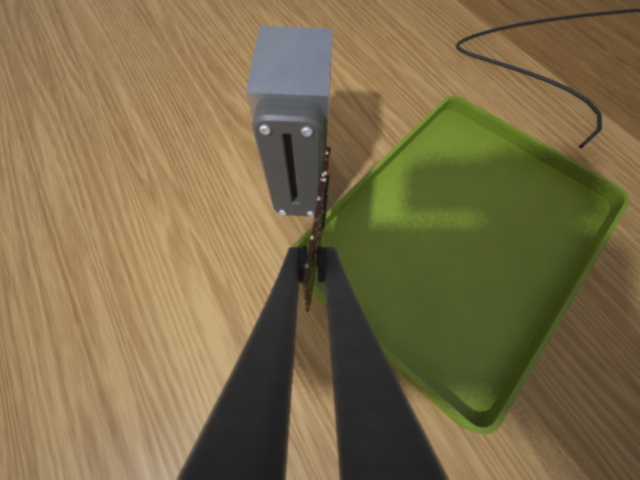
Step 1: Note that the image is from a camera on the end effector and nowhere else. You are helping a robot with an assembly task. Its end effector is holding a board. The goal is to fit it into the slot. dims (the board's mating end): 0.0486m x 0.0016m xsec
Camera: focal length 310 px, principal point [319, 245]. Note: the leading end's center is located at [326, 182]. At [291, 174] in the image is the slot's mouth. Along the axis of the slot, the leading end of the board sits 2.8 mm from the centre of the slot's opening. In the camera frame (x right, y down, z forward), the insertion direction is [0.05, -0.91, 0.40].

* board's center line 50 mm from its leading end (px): [308, 287]
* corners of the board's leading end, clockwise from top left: [327, 147], [331, 147], [326, 209], [323, 208]
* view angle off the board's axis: 55°
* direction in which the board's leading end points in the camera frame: [0.15, -0.91, 0.39]
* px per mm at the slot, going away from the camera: 1.3
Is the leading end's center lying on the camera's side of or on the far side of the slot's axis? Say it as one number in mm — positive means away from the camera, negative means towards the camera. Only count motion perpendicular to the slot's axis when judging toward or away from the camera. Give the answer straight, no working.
0.0
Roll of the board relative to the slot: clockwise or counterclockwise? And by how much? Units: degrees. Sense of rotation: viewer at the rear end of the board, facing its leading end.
clockwise, 1°
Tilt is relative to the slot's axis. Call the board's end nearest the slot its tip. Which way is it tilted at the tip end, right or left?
right
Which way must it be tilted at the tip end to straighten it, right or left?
left
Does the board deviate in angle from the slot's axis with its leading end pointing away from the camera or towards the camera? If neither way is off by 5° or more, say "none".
none
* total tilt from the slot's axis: 6°
